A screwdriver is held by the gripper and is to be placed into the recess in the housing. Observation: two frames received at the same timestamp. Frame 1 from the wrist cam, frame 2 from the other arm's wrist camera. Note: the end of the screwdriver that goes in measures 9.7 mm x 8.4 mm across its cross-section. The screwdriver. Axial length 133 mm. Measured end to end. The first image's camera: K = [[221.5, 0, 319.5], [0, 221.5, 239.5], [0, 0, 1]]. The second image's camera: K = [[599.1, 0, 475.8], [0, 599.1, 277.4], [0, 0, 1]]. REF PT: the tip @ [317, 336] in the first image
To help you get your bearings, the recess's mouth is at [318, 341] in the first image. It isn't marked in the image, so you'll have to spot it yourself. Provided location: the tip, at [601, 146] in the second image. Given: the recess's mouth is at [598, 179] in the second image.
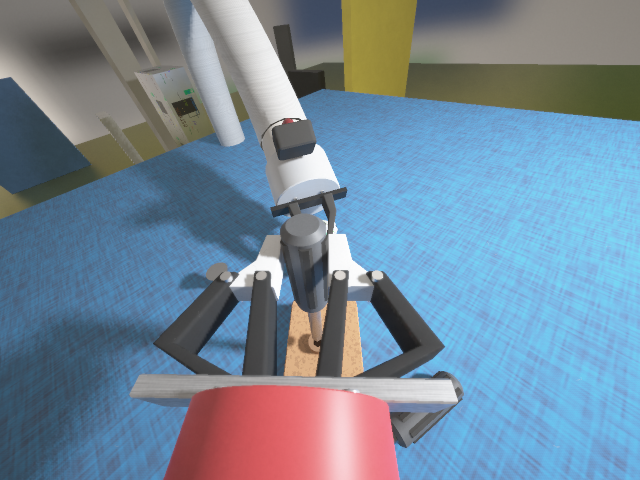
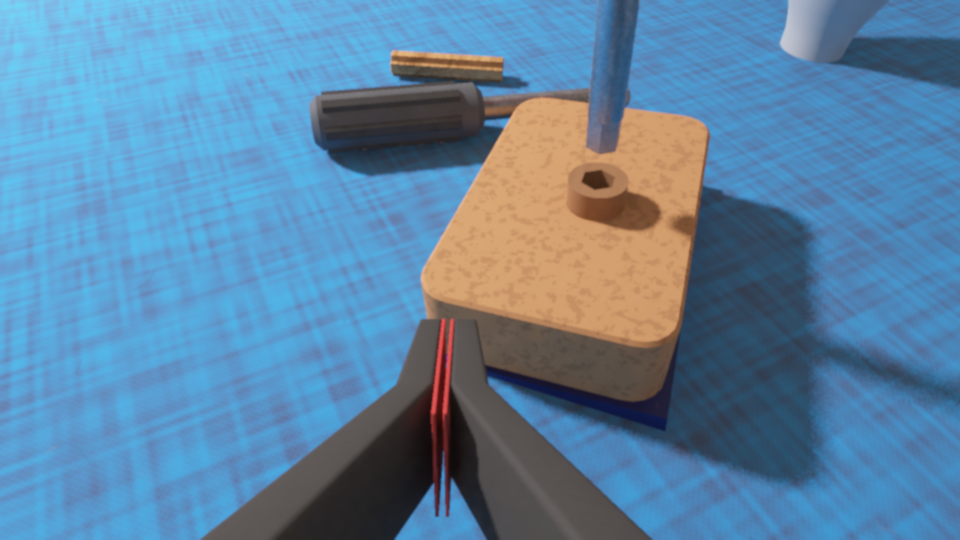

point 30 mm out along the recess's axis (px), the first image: [316, 328]
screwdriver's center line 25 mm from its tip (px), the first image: [315, 324]
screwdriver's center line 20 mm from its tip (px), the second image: [609, 80]
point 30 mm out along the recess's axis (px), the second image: [609, 85]
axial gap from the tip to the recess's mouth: 12 mm
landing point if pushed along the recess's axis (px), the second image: [597, 180]
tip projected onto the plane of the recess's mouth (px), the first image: [318, 341]

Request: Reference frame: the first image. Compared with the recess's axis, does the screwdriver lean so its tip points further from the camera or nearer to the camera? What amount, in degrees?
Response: 0.2° nearer

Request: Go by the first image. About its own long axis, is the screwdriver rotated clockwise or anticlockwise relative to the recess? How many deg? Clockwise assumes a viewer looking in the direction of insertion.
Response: 0.0°

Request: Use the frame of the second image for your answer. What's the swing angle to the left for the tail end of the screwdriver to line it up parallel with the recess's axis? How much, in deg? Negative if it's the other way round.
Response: -0.2
